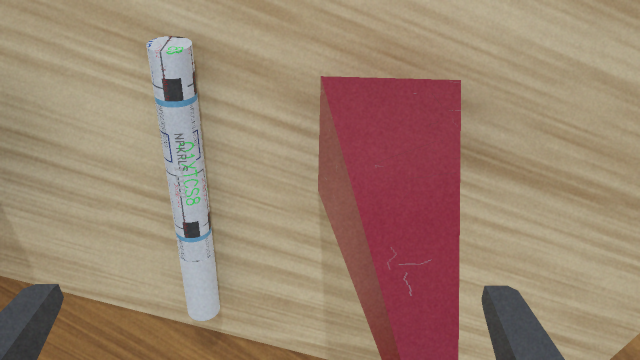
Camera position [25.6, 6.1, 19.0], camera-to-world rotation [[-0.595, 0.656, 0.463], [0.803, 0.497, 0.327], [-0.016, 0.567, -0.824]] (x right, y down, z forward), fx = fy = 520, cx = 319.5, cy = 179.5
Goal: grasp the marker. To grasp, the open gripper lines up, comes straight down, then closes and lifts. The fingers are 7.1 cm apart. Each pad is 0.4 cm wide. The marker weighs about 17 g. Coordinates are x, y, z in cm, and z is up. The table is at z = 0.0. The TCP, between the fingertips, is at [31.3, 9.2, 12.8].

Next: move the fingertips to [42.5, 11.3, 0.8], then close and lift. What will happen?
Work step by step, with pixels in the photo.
Open fingertips: [126, 252] and [276, 252]
Their height above the table: 0.8 cm
Way in: clear.
The fingers overlap it by 0.8 cm from their tips.
Width at the pads: 1.5 cm
Once gripped, the pads press on it head-on.
Weight: about 17 g
Center of mass: [189, 199], 3.0 cm horizontally from the middle of where it's gripped
The pads can hold that.
Answer: It's held firmly, and lifts cleanly.

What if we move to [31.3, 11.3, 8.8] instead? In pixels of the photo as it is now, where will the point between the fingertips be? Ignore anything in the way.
[355, 205]

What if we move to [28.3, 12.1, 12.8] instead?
[529, 258]

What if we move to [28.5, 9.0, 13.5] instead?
[371, 207]

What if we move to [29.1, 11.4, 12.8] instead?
[458, 272]

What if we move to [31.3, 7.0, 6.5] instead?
[219, 68]

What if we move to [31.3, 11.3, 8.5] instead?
[354, 197]

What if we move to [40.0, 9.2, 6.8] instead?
[147, 300]

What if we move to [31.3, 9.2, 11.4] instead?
[277, 235]
